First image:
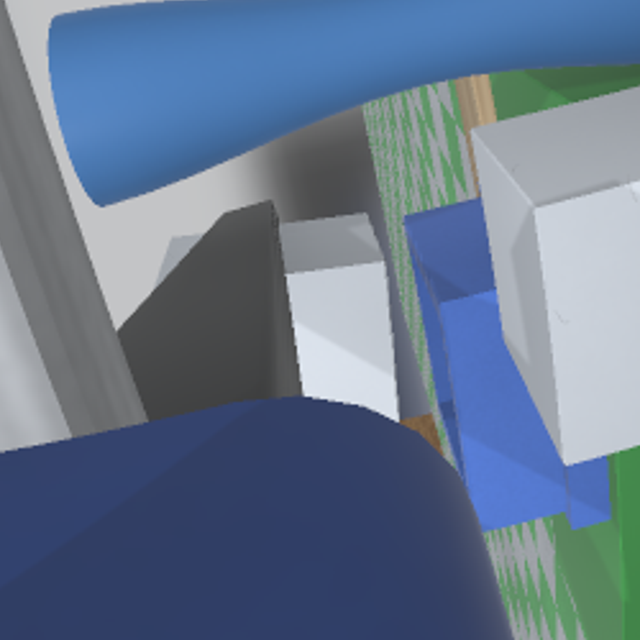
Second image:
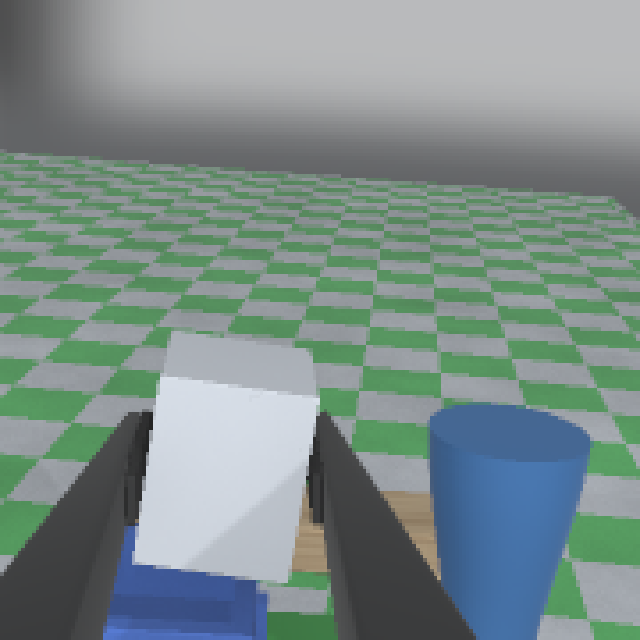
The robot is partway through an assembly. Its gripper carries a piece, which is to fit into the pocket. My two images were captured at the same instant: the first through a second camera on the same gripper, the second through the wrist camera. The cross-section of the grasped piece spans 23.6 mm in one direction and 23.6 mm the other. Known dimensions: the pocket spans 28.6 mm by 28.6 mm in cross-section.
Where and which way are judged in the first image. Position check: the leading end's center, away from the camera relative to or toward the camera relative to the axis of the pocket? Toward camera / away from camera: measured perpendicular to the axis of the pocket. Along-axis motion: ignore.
Toward
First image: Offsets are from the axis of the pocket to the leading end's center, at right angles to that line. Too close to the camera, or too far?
Too close.
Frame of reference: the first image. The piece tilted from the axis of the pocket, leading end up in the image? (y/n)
No
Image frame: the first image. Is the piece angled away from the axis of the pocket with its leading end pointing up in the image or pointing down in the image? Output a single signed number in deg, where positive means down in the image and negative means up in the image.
4.9
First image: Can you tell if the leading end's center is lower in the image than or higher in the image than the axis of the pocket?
Higher
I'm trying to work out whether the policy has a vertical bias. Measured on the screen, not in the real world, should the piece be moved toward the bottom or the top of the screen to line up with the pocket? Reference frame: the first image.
Bottom
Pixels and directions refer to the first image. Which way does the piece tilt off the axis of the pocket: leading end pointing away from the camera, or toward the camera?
Away
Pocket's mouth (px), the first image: (438, 366)
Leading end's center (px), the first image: (383, 313)
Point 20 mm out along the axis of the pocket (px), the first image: (304, 395)
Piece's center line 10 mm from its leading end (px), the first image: (313, 323)
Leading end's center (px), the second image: (212, 538)
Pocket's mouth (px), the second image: (147, 571)
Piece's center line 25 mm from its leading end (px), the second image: (236, 391)
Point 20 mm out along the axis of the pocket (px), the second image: (152, 454)
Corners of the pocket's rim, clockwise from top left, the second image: (75, 527), (239, 536), (231, 623), (40, 612)
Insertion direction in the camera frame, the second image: [-0.06, 0.98, 0.17]
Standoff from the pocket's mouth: 6.4 mm
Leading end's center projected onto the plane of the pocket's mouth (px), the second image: (210, 575)
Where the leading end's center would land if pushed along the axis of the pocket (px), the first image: (427, 303)
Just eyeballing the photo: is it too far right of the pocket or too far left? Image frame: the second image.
It's too far right.
